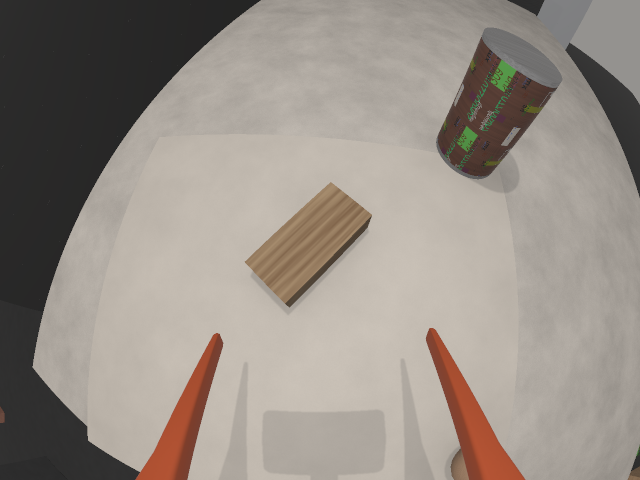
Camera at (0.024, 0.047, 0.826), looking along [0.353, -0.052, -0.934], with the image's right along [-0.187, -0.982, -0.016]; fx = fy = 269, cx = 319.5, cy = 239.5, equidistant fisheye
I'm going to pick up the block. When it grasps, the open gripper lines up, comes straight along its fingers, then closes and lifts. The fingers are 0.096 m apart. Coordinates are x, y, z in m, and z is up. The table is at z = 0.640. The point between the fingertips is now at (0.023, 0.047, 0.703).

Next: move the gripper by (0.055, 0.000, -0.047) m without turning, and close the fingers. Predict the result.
It's held firmly, and lifts cleanly.

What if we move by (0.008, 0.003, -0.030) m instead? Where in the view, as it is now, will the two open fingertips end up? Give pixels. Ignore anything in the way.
(233, 325) and (400, 322)
